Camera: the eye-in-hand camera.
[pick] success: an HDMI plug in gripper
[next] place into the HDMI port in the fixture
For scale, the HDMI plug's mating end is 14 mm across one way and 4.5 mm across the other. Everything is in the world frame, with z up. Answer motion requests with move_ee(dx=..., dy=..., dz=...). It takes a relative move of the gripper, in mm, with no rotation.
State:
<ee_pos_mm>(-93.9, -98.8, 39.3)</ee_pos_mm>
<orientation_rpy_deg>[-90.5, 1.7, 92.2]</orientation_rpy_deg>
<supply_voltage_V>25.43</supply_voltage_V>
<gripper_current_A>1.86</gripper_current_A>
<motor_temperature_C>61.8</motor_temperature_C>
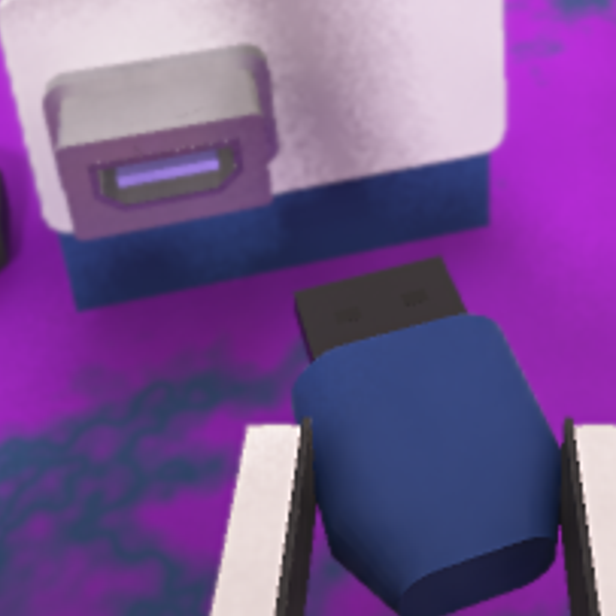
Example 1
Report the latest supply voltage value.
25.43 V
